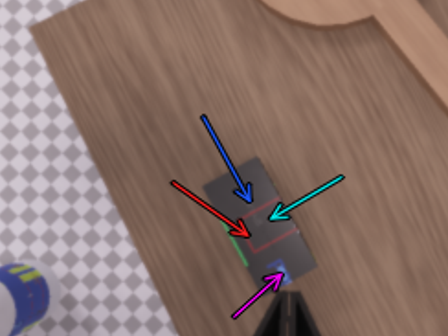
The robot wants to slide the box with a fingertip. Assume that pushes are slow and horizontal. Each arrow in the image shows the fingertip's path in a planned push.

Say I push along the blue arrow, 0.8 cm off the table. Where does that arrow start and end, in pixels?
From (203, 117) to (249, 200)

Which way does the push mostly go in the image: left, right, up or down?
down

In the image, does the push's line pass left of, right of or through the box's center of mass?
Through it

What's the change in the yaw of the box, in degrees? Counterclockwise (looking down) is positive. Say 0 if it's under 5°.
0
